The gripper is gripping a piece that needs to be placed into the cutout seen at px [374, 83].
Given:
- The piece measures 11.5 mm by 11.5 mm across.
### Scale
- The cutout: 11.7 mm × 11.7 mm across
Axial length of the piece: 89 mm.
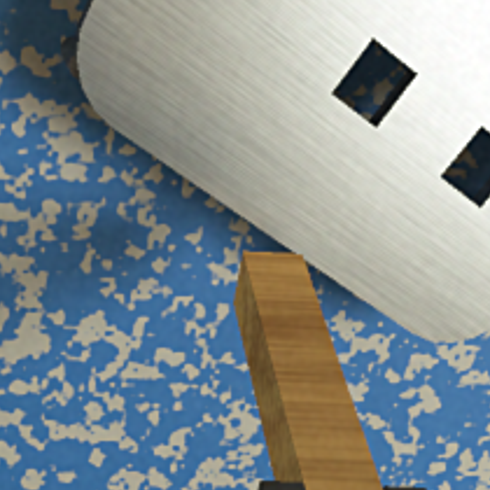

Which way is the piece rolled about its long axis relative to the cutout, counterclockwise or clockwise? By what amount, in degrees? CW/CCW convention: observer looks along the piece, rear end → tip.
counterclockwise, 31°
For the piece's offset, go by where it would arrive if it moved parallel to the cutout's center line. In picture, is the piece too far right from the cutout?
No
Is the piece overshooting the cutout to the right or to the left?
left
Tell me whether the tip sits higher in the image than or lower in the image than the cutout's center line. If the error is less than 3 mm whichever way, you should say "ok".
lower
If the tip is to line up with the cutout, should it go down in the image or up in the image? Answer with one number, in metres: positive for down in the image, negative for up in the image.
-0.0347
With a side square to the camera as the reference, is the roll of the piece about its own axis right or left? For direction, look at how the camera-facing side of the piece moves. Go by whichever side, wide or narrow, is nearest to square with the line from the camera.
right
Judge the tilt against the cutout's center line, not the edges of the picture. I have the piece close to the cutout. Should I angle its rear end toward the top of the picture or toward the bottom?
Top
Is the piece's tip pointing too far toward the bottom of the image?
No
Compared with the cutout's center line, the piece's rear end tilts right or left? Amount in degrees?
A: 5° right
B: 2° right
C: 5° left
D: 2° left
C
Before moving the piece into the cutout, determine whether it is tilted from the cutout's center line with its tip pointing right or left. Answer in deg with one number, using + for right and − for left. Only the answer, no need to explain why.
5
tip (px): [267, 279]
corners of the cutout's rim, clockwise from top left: [373, 37], [418, 73], [376, 128], [330, 93]
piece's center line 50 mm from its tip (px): [311, 435]
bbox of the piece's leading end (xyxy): [233, 251, 302, 306]
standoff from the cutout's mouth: 0.0067 m
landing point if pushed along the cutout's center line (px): [258, 267]
